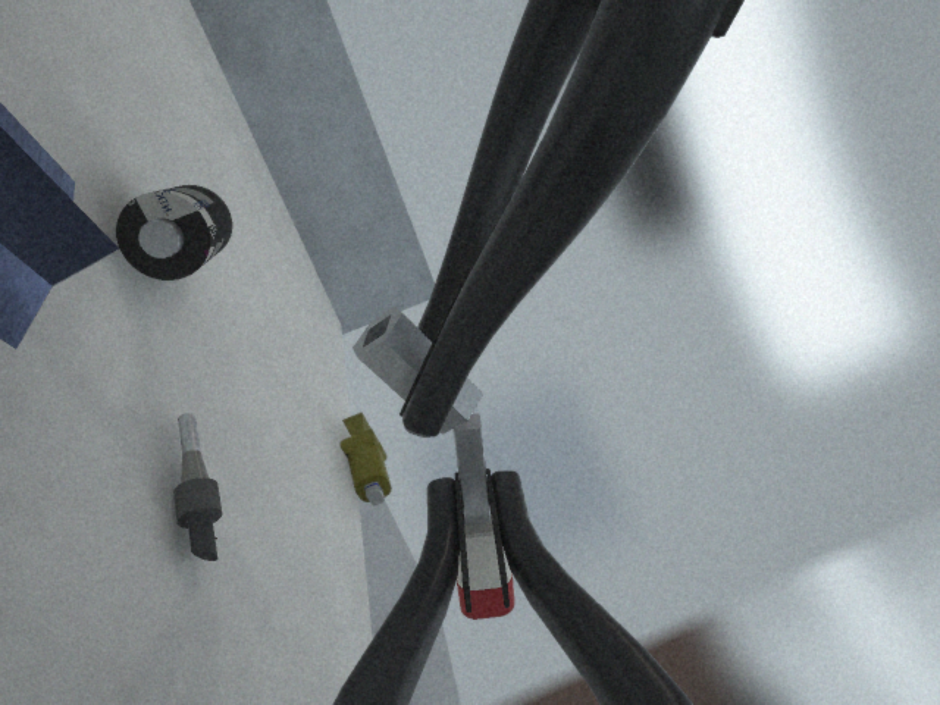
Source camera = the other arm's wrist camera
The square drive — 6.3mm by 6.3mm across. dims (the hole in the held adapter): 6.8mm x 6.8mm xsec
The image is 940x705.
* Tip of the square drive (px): (466, 422)
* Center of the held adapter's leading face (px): (458, 408)
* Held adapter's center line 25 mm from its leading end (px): (380, 334)
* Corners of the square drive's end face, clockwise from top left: (452, 416), (479, 413), (481, 428), (453, 431)
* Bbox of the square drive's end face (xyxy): [452, 413, 481, 431]
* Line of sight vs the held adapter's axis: 62°
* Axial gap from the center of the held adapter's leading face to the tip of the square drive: 3.8 mm
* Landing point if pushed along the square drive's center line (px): (460, 423)
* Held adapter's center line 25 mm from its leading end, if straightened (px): (446, 304)
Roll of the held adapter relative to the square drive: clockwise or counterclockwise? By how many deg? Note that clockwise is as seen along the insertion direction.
Clockwise, 13°
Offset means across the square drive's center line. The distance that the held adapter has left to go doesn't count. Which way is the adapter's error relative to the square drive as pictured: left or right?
Left
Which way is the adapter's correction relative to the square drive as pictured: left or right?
Right
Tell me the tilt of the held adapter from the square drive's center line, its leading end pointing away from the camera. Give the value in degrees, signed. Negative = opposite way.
4
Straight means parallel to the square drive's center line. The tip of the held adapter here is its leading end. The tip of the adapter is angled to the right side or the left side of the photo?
It is angled to the right side.
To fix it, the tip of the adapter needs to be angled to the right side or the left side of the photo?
It needs to be angled to the left side.
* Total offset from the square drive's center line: 1.5 mm
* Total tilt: 34°
